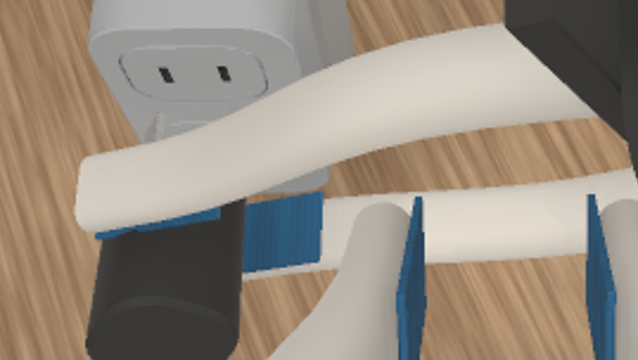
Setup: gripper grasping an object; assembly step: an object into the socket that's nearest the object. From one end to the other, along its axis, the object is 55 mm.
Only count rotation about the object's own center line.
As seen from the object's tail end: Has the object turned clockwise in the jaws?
No
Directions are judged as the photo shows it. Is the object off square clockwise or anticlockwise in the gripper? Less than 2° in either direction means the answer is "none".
Anticlockwise
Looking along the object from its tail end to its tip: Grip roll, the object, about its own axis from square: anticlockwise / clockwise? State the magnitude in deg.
Anticlockwise, 25°
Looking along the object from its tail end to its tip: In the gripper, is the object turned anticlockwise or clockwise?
Anticlockwise
